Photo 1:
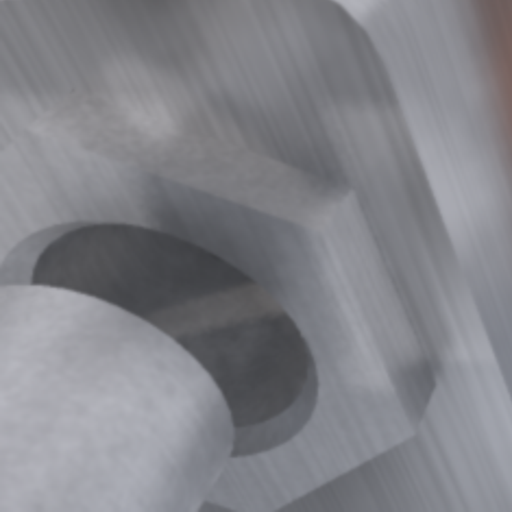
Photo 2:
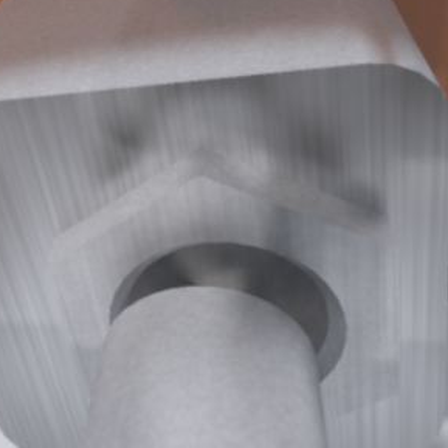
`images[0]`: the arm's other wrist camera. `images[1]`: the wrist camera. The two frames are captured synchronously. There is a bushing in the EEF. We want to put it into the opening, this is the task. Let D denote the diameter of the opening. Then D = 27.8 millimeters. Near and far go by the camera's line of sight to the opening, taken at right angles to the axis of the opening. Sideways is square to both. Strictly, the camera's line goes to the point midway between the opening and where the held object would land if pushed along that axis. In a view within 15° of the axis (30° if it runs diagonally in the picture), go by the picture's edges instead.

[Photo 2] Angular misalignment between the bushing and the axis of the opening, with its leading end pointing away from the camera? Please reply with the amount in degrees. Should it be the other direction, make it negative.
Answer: +1
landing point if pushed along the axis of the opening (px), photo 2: (209, 325)

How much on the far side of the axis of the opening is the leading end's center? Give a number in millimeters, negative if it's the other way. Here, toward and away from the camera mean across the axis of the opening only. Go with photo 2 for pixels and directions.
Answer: -0.9

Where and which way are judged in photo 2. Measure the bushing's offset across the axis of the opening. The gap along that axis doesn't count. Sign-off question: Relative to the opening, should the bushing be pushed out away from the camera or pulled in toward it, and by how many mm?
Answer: Out away from the camera, 0.9 mm
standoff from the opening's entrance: 6.6 mm
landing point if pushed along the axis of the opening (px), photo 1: (133, 340)
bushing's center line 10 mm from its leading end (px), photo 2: (204, 440)
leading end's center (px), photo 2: (207, 366)
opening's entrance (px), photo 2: (225, 331)

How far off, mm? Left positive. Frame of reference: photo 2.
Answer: 2.2 mm

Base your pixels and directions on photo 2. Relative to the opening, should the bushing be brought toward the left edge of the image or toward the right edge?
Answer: It should be brought toward the right edge.
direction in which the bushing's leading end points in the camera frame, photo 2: [0.11, -0.46, 0.88]
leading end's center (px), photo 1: (87, 397)
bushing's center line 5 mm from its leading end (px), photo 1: (47, 446)
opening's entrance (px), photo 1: (157, 348)
